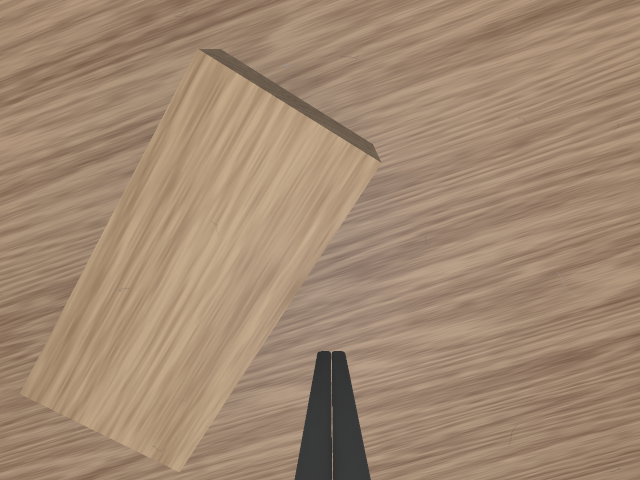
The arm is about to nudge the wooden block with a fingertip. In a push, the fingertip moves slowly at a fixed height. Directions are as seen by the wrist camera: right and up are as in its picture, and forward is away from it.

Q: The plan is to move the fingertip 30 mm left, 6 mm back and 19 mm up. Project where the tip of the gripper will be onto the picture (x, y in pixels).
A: (219, 292)

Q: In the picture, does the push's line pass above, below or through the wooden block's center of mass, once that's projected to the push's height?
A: Through it

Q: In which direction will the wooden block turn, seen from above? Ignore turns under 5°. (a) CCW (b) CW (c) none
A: c
